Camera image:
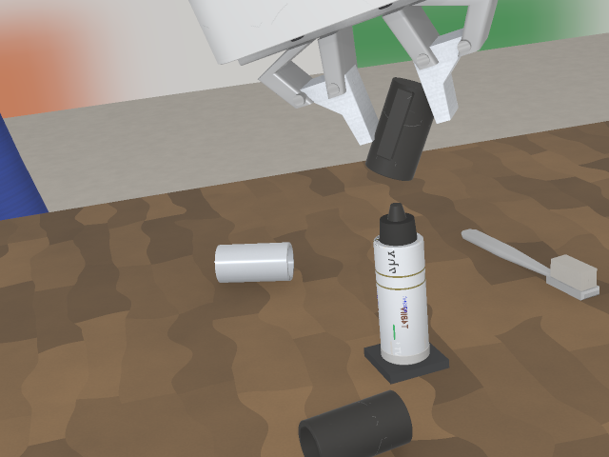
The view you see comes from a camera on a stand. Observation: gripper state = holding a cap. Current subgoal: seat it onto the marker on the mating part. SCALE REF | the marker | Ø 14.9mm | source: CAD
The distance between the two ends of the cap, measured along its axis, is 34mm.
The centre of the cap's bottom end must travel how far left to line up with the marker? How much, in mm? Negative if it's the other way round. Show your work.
Leading end at (388, 171), marker at (396, 204)
Gap along the axis ≈ 13.3 mm
Pushed straight on, it lands at (391, 204)
Its miss has a component of 5.1 px left
Scale that way ≈ 2.59 px/mm
Offset = 5.1 / 2.59 = 2.0 mm
Answer: -2.0

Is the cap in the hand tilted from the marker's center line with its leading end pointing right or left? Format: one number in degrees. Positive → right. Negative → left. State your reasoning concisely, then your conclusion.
Leading end at (388, 171)
30 mm back along its center line: (413, 96)
If it were straight, that would be at (383, 94)
The difference has a component of 29.7 px right
At about 2.72 px/mm, that's 29.7 / 2.72 = 10.9 mm
Its tail end leans asin(10.9 / 30) = 21° that way, so its leading end points left
Answer: -21

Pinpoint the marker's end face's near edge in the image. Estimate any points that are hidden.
(396, 206)

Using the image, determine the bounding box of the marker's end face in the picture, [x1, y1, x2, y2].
[390, 202, 401, 206]

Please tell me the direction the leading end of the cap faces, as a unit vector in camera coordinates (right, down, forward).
[-0.27, 0.90, 0.33]
